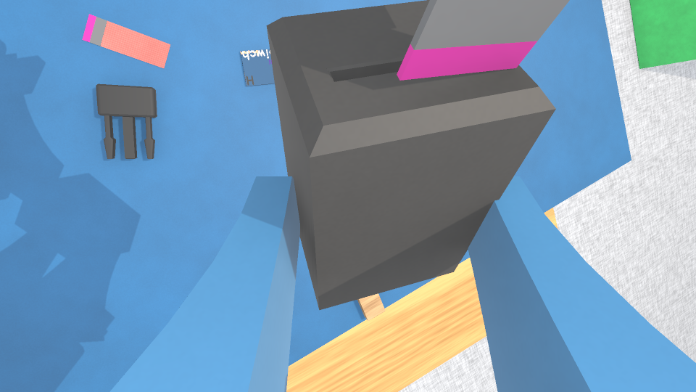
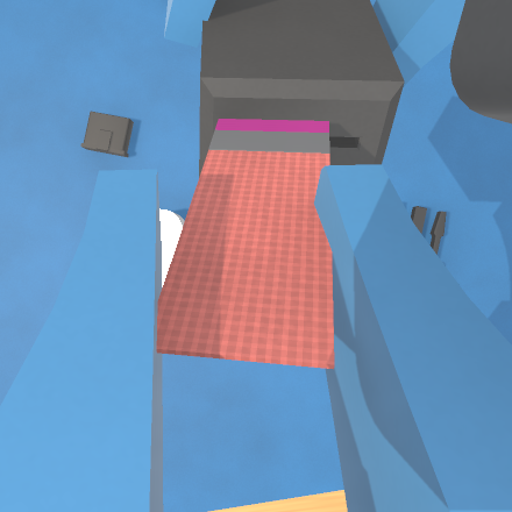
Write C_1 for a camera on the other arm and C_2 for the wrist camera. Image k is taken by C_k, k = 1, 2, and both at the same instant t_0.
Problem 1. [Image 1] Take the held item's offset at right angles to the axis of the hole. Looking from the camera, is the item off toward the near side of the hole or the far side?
Near side
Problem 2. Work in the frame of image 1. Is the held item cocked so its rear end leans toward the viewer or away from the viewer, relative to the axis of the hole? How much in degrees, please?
toward, 3 degrees
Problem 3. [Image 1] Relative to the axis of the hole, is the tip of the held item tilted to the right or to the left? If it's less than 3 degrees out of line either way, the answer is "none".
left
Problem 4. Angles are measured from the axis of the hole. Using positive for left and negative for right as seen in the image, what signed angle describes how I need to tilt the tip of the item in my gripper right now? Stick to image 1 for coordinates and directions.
-12°
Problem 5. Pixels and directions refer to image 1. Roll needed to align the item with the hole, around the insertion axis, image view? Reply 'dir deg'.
cw 4
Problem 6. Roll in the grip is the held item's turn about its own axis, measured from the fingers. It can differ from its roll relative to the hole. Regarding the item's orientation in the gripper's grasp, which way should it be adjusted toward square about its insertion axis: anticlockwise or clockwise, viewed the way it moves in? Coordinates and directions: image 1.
Clockwise
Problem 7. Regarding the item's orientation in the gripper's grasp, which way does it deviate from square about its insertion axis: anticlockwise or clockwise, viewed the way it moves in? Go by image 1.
Anticlockwise
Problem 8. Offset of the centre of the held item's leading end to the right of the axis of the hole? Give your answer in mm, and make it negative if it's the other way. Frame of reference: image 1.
7
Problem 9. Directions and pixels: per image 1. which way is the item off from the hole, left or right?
right
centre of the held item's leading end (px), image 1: [460, 71]
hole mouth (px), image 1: [402, 64]
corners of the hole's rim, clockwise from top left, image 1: [329, 69], [463, 49], [470, 58], [334, 80]
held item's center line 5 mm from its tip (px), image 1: [483, 34]
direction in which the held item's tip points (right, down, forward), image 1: [-0.23, 0.48, 0.85]
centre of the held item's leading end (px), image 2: [273, 122]
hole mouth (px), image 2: [302, 142]
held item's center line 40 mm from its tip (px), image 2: [245, 298]
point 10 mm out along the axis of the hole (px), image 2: [309, 183]
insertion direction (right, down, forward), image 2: [0.03, -0.68, 0.73]
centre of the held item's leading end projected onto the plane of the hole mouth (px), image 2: [272, 117]
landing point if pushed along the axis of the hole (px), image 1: [457, 80]
